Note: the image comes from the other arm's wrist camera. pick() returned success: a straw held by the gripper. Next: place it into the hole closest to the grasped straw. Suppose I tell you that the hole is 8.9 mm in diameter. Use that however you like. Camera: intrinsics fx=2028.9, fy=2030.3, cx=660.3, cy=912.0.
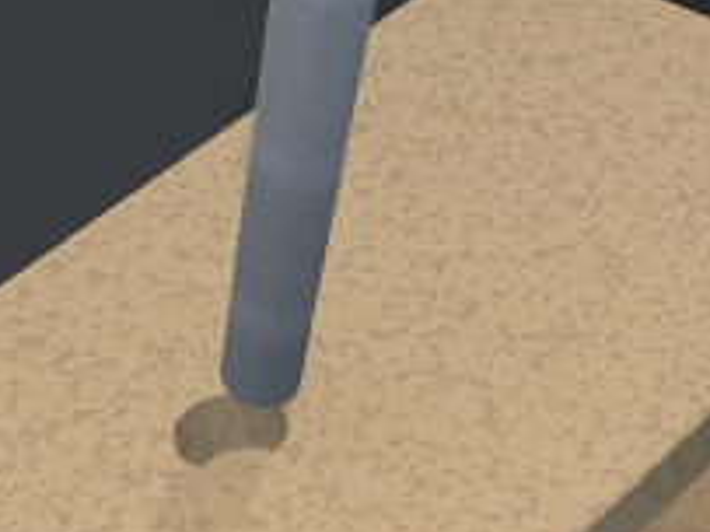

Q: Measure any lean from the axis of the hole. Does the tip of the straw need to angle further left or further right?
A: Further right
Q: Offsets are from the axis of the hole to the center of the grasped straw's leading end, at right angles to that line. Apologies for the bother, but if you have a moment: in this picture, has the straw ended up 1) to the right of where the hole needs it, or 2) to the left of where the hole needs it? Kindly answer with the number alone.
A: 1
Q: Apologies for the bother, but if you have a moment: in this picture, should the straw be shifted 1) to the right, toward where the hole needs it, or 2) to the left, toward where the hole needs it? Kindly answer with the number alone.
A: 2
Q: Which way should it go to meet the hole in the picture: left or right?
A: Left
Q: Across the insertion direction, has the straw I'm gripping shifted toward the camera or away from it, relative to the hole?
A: It has shifted away from the camera.
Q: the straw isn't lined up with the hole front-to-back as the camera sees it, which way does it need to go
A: forward, toward the camera
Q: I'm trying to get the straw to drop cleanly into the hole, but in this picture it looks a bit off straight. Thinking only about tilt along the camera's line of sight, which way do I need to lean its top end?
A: Away from the camera
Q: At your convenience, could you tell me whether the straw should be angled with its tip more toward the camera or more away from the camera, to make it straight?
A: Toward
